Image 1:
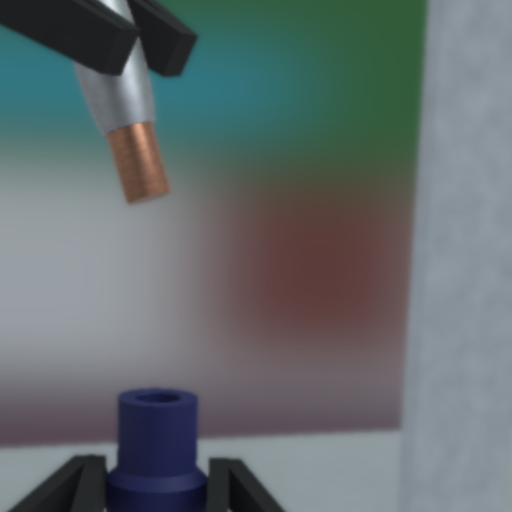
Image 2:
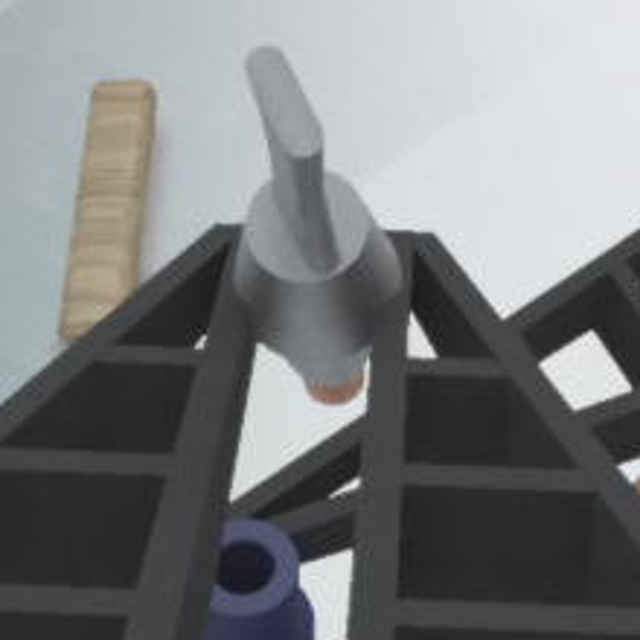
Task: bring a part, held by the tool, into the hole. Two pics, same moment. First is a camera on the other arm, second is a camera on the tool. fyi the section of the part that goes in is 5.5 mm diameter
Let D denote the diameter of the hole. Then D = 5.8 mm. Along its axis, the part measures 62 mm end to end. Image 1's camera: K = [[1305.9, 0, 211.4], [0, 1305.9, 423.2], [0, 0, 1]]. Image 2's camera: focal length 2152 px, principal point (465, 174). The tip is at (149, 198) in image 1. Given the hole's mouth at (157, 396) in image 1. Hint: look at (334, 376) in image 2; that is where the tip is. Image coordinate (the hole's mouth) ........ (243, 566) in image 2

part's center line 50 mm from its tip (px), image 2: (297, 172)
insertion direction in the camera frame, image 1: [-0.02, 0.97, 0.25]

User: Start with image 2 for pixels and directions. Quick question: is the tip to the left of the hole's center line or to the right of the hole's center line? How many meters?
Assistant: right, 0.0088 m
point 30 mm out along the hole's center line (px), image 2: (231, 380)
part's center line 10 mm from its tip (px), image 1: (125, 116)
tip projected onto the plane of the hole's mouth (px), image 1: (146, 413)
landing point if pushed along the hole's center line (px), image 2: (334, 538)

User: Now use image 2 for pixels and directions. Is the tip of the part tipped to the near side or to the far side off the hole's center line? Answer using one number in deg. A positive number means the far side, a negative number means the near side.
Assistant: 20.7

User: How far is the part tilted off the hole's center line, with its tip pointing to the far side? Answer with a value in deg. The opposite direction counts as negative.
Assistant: 20.7
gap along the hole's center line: 0.0263 m

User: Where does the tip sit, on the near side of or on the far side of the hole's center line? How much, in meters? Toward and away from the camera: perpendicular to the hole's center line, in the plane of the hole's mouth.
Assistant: far side, 0.0026 m
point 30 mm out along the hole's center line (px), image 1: (161, 162)

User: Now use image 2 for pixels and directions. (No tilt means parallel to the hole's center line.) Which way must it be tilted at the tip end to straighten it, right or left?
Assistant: left

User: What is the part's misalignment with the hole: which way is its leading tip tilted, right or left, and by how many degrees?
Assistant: Right, 3.5 degrees

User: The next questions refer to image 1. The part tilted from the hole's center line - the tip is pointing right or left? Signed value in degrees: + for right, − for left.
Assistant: 17.0

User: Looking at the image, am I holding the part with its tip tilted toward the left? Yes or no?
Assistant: No
